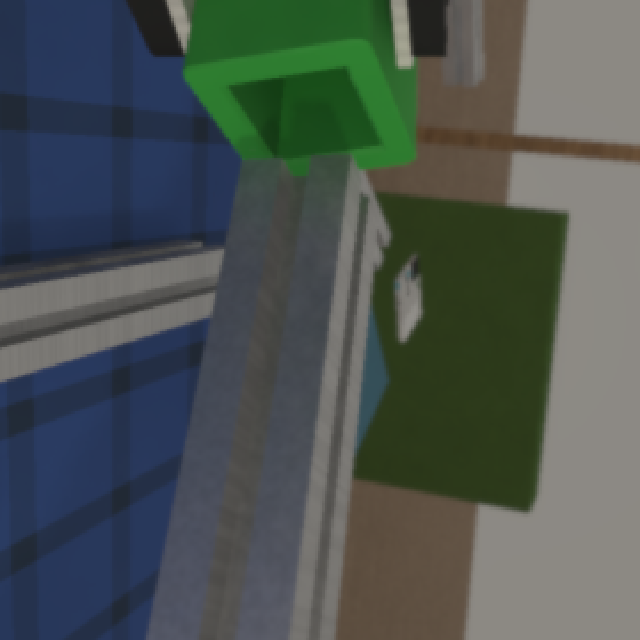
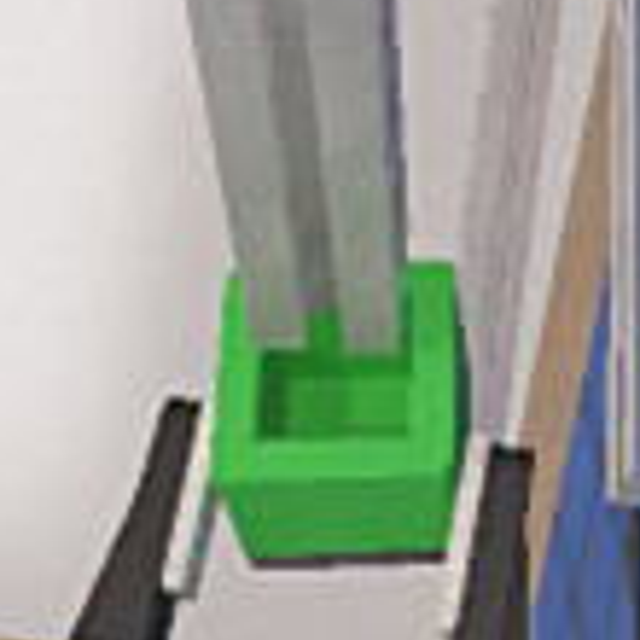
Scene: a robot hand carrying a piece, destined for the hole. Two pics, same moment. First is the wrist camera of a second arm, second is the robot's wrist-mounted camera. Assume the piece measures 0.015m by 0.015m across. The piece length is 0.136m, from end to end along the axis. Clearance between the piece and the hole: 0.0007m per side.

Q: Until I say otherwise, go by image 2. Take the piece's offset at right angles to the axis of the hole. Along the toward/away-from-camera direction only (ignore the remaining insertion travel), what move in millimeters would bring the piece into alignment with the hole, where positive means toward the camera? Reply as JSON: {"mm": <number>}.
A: {"mm": 5}
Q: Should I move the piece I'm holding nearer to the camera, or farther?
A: I should move it nearer.
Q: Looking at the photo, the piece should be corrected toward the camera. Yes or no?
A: Yes
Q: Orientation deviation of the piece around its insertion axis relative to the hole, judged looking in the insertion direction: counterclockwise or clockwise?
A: clockwise
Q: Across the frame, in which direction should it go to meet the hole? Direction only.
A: left
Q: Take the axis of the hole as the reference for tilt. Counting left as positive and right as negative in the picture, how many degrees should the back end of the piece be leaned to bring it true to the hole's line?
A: 4°
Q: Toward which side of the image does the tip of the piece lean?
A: Left
